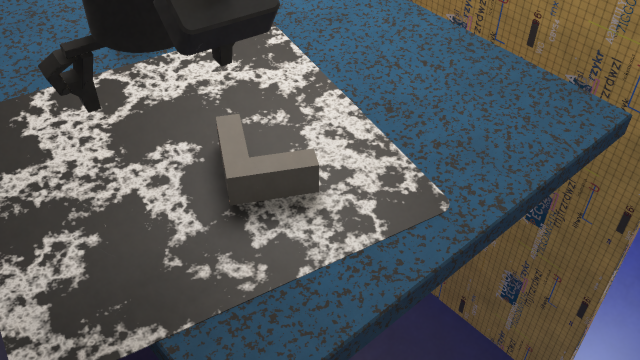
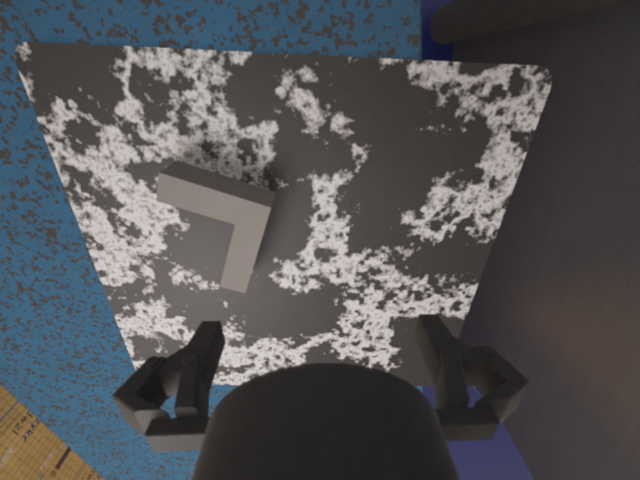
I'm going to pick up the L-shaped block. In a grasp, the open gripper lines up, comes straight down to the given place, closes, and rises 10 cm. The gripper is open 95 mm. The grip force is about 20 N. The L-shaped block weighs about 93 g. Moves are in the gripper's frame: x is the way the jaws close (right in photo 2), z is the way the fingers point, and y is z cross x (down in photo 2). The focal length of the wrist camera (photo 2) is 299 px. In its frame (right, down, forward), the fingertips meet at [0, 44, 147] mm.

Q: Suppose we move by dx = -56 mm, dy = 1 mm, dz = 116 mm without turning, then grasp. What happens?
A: It's held firmly, and lifts cleanly.

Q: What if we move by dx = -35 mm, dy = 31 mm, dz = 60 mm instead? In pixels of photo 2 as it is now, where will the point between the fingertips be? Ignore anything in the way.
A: [270, 298]

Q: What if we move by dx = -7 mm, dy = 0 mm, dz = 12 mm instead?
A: [306, 312]

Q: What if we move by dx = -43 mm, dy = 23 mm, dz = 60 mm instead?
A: [257, 291]

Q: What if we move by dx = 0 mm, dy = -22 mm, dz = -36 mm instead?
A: [321, 359]
